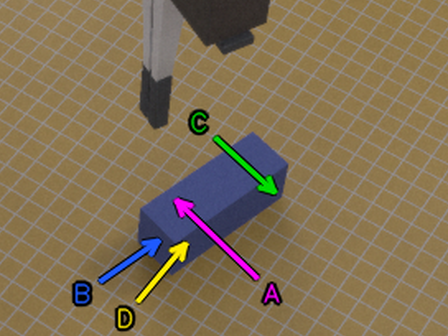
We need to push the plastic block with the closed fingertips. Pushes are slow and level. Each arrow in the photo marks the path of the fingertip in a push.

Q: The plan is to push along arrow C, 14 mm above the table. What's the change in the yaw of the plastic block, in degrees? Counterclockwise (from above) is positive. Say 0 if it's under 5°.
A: -38
